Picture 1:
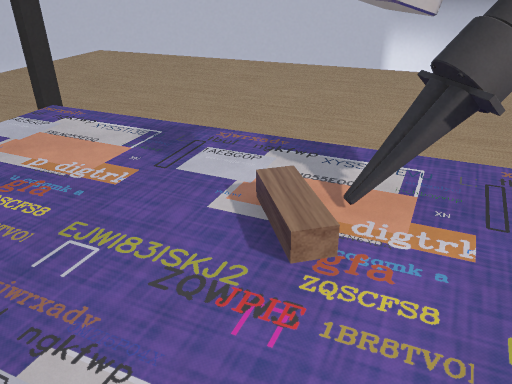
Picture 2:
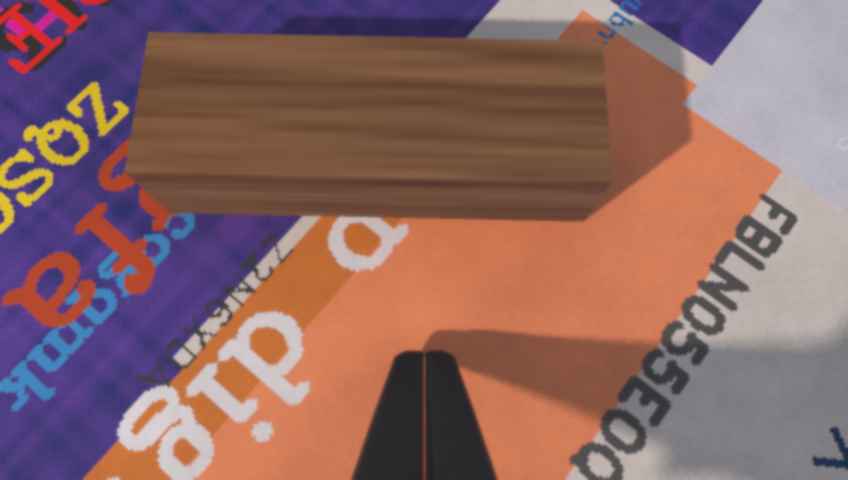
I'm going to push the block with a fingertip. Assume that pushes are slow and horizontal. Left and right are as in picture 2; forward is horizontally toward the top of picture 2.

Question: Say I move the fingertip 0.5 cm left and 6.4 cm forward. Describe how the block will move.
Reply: It slides, and turns counterclockwise by about 20° (seen from above).

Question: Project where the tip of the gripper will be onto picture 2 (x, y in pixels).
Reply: (403, 100)

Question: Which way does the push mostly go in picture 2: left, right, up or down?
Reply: up

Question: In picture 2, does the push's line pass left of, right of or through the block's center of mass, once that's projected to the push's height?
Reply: Right of it
